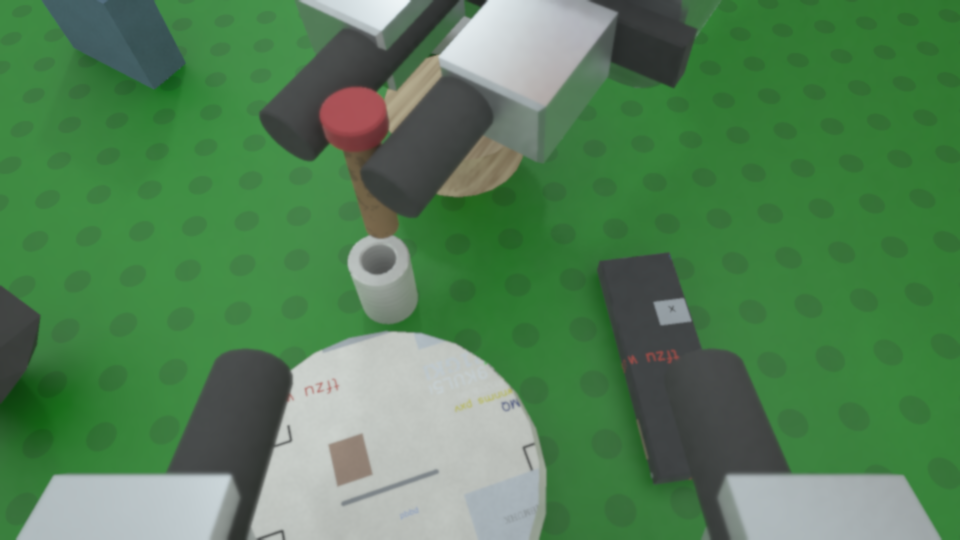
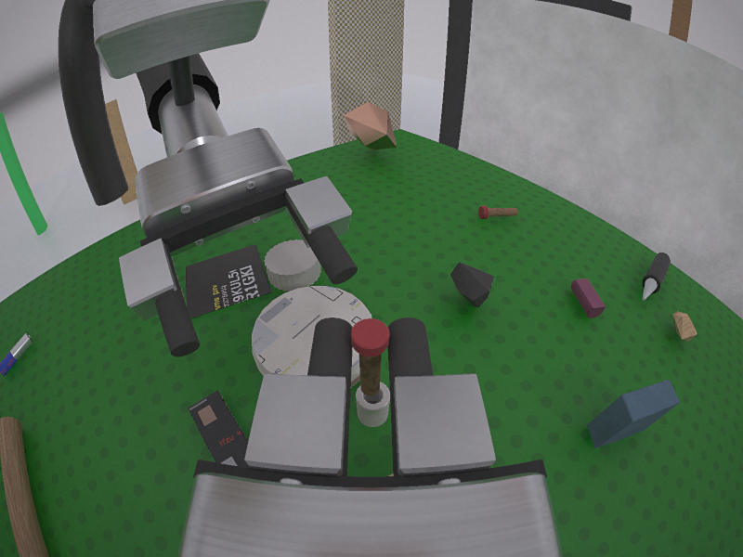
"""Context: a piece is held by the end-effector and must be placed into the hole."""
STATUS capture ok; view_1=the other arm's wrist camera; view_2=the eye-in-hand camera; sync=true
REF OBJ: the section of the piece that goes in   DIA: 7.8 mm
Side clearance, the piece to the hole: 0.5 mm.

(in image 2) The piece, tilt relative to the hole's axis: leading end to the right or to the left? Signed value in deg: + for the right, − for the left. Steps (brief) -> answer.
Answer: Leading end at (370, 388)
30 mm back along its center line: (370, 347)
If it were straight, that would be at (370, 347)
The difference has a component of 0.0 px to the right
At about 2.95 px/mm, that's 0.0 / 2.95 = 0.0 mm
Its top leans asin(0.0 / 30) = 0° that way
So: 0

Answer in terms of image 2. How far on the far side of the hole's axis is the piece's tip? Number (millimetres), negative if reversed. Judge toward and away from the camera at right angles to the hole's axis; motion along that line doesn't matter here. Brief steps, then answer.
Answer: Image 2: leading end at (370, 388), hole at (373, 394)
Image 1: leading end at (382, 227), hole at (378, 258)
Let g be the gap along the axis, d the offset away from image 2's camera, and s the offset to the right in image 2
s ≈ -1.2 mm
In image 2 it looks 2.5 mm out along the axis: 0.45 g + 0.89 d + 0.01 s = 2.5
In image 1 it looks 6.7 mm out along the axis: 0.54 g - 0.51 d + 0.66 s = 6.7
Solving: g = 11.2 mm, d = -2.8 mm
So: -2.8
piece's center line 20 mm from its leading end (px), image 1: (369, 173)
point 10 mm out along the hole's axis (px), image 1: (372, 236)
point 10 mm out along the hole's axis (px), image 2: (373, 384)
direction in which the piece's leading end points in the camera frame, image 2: [0.00, 0.74, 0.68]
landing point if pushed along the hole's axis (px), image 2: (370, 400)
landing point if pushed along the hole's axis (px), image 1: (389, 253)
